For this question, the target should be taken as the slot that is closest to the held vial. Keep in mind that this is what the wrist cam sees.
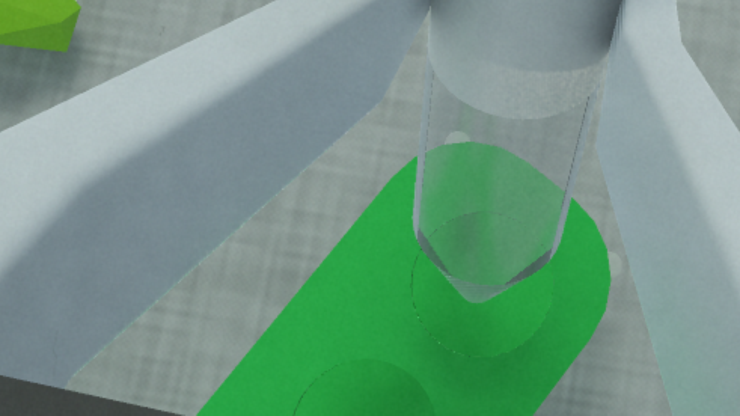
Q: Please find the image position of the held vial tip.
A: (476, 287)
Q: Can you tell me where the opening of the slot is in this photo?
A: (482, 283)
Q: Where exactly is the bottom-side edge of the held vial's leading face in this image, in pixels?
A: (477, 303)
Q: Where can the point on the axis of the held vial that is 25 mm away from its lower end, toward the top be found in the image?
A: (489, 210)
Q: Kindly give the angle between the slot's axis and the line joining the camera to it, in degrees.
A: 2
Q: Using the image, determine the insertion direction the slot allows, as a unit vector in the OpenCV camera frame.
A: [-0.05, 0.24, 0.97]
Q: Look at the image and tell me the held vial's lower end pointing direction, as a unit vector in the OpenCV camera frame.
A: [-0.14, 0.67, 0.73]
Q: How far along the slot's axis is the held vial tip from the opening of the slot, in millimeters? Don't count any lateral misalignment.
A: Unclear from nearly end-on: about 0 to 24 mm. A side view would settle it.
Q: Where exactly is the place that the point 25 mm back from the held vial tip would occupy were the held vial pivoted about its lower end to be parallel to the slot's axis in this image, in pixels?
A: (472, 284)
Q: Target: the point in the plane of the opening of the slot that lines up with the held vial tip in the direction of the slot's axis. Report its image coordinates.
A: (478, 288)
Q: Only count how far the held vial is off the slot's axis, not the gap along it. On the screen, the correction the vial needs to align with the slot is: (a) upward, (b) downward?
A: (a) upward
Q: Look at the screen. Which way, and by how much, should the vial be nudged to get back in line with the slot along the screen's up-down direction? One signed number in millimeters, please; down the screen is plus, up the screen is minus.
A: -1 mm
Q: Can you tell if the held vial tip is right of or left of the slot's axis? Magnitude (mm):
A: 1 mm left
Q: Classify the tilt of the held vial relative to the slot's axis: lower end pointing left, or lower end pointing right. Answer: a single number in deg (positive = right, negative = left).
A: -6
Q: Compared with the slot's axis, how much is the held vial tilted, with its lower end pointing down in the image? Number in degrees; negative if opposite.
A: +29
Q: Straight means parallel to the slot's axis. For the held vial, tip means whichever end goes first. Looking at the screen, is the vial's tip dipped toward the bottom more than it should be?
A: Yes
